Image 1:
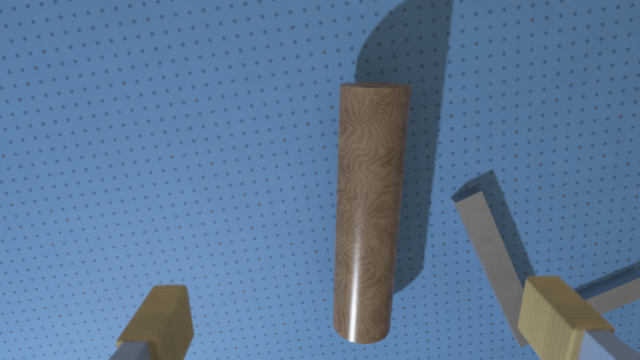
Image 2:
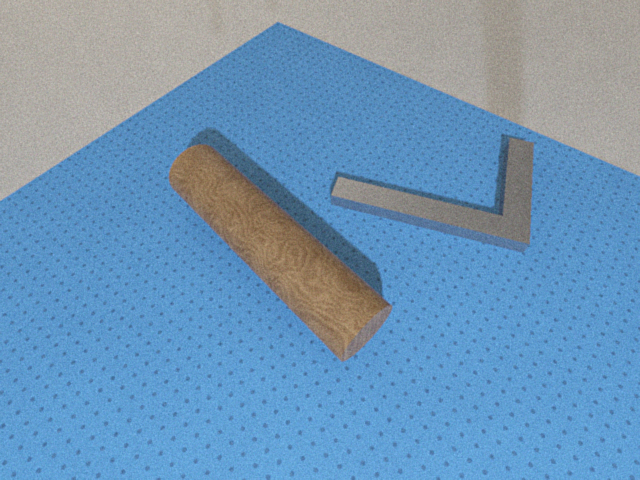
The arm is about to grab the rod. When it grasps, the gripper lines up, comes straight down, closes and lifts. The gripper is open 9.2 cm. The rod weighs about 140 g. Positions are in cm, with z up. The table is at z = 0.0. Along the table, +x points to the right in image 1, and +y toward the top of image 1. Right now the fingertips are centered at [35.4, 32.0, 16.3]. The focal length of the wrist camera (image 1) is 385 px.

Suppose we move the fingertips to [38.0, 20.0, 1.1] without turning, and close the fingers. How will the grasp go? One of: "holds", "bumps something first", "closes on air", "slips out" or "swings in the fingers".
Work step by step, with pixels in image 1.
Open fingertips: [304, 315] and [426, 312]
Their height above the table: 1.1 cm
Way in: clear.
The fingers overlap it by 3.1 cm from their tips.
Width at the pads: 4.1 cm
Once gripped, the pads press on it head-on.
Weight: about 140 g
Center of mass: [367, 216], 8.3 cm horizontally from the middle of where it's gripped
The pads can hold that.
Answer: holds
